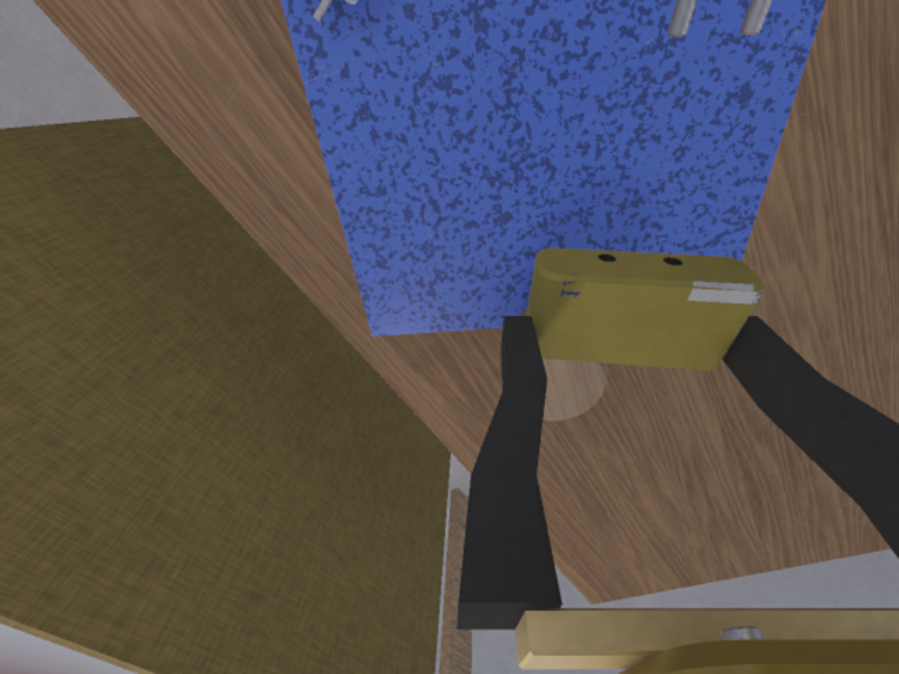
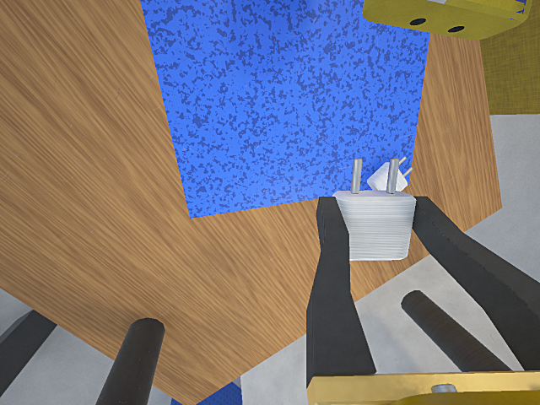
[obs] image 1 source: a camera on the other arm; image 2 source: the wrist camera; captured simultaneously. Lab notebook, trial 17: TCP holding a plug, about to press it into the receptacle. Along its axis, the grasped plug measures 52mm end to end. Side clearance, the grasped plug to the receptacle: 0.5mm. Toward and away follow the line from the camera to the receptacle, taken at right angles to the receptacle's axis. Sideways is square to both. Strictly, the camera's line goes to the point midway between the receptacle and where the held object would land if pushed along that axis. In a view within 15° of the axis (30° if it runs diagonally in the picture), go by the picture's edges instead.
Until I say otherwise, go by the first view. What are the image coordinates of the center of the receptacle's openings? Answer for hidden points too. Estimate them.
(639, 259)
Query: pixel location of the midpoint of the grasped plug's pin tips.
(712, 35)
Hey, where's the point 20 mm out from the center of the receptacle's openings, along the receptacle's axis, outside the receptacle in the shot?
(664, 191)
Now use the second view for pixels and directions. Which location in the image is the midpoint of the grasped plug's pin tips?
(376, 158)
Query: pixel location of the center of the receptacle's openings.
(437, 25)
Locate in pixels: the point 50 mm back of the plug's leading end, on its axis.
(366, 249)
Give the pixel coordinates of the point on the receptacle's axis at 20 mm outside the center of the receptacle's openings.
(427, 82)
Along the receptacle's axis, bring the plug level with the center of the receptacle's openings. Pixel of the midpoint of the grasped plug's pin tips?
(392, 41)
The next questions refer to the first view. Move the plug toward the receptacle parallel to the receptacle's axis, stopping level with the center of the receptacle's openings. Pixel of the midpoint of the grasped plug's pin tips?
(642, 236)
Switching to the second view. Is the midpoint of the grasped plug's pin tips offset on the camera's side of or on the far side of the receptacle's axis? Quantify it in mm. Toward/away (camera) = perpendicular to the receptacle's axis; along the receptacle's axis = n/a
far side, 8.5 mm
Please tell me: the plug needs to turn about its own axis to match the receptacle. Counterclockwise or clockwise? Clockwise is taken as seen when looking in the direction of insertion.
clockwise
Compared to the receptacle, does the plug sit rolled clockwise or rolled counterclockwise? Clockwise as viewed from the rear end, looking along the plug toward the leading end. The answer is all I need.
counterclockwise
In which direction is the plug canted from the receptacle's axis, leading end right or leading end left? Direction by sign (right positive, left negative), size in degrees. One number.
-2
